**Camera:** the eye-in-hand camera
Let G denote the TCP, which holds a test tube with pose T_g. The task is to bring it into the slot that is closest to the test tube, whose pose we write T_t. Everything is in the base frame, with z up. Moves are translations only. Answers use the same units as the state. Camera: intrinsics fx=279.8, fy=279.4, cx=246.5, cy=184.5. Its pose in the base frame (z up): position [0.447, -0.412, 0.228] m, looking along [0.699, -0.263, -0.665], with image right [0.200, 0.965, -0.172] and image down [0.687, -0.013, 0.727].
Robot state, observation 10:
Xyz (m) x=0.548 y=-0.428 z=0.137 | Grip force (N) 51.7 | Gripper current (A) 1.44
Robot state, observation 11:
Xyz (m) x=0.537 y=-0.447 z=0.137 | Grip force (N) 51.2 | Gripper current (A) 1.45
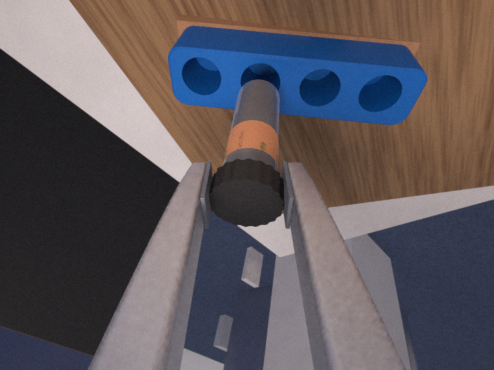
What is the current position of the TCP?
x=0.537 y=-0.447 z=0.137

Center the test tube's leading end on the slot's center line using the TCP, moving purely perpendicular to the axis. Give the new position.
x=0.537 y=-0.447 z=0.137

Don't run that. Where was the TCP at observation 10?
x=0.548 y=-0.428 z=0.137

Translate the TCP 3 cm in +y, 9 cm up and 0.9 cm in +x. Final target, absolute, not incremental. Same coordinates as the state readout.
x=0.546 y=-0.417 z=0.227
